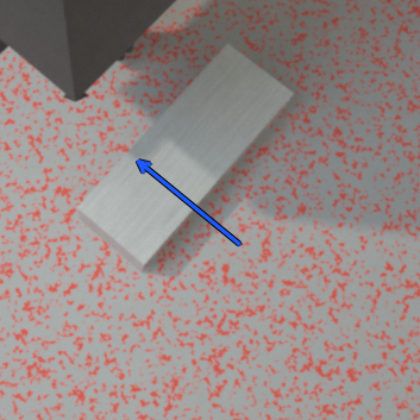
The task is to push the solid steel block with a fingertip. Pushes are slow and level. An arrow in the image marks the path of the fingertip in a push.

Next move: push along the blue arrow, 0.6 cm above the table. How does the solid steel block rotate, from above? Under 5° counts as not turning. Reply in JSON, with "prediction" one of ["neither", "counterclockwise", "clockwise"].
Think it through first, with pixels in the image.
The push goes from (239, 243) to (138, 161).
In the image, it goes mostly left.
The center of mass is at (185, 156).
The push's line passes below the center of mass.
Pushing left, below the center of mass, turns it clockwise.
Answer: {"prediction": "clockwise"}
